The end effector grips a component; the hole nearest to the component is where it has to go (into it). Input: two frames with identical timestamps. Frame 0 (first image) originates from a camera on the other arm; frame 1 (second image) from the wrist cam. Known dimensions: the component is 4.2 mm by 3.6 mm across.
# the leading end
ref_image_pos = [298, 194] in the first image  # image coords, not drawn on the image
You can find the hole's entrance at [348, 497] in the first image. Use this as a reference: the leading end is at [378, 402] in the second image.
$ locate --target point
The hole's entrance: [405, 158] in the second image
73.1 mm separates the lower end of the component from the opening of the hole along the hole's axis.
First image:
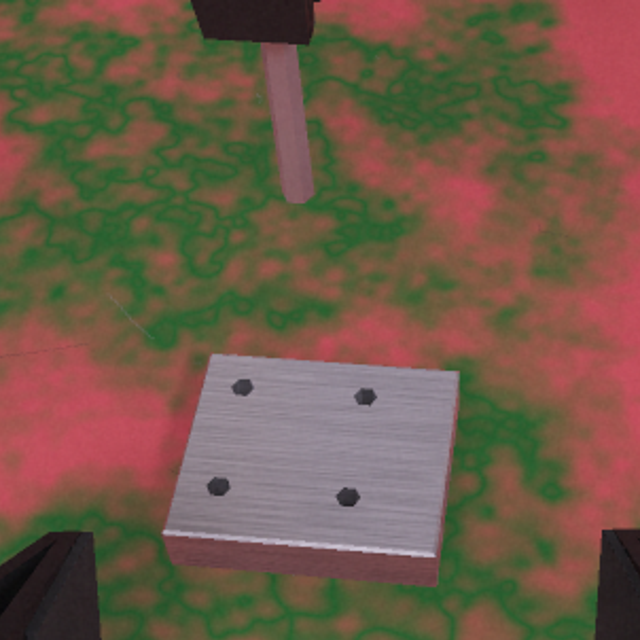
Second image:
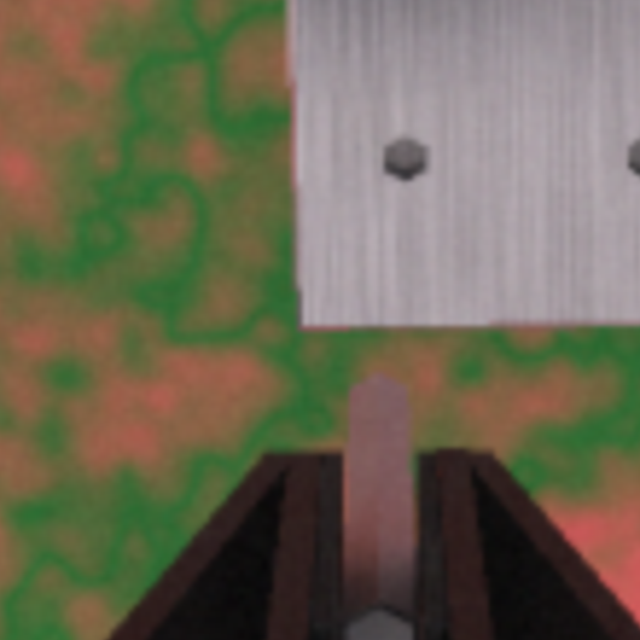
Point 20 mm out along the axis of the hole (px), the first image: [339, 429]
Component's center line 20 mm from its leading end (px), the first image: [280, 63]
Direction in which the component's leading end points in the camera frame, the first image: [0.02, 0.55, 0.83]
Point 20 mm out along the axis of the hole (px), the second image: [408, 210]
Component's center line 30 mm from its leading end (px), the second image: [379, 597]
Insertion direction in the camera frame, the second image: [-0.05, -0.33, 0.94]
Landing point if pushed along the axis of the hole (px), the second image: [377, 149]
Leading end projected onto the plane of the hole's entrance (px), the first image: [340, 508]
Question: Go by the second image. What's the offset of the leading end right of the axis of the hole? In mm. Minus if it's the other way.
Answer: -2.6
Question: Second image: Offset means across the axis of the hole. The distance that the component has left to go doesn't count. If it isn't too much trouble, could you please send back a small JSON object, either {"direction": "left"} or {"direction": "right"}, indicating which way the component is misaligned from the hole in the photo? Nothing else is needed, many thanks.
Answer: {"direction": "left"}
